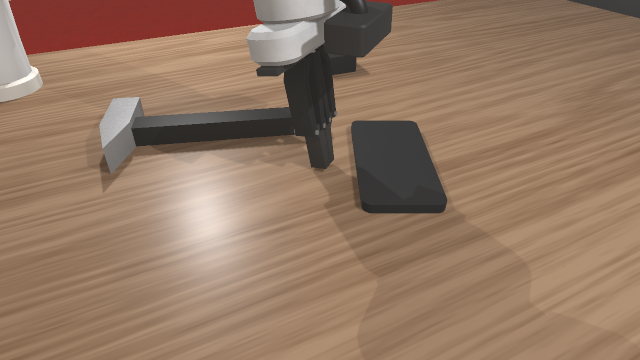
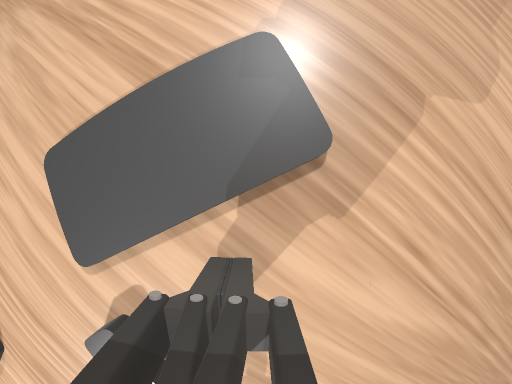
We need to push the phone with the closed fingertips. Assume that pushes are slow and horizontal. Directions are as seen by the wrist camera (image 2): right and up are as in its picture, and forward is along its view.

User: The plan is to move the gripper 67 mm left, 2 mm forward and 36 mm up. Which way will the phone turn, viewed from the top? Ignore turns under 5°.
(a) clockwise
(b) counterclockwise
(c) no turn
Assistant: a

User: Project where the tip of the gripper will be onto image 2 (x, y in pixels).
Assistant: (111, 199)

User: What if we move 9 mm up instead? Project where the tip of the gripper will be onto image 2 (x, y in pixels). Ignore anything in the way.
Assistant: (230, 255)

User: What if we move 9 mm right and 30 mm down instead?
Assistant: (248, 324)
